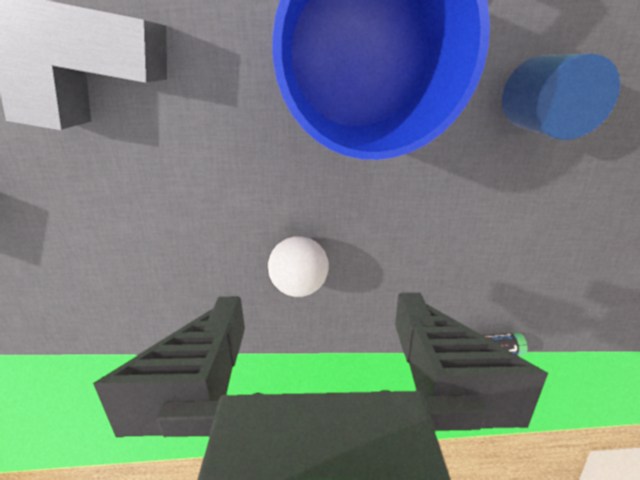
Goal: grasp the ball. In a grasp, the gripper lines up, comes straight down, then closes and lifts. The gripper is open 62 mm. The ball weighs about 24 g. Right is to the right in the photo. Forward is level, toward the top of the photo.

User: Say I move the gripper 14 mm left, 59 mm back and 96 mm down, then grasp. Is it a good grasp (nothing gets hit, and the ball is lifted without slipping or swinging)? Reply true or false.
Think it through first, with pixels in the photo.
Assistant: Open fingertips: (255, 295) and (342, 293)
Their height above the table: 26 mm
Way in: clear.
The fingers overlap it by 11 mm from their tips.
They meet a corner or a slope.
That's too steep for friction to hold.
Answer: false

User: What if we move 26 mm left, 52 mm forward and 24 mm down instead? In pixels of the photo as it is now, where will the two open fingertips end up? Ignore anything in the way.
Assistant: (176, 171) and (331, 168)

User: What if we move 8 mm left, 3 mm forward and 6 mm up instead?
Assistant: (219, 316) and (379, 312)

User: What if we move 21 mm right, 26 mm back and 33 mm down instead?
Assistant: (299, 312) and (418, 309)

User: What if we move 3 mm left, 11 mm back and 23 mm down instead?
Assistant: (247, 300) and (377, 298)
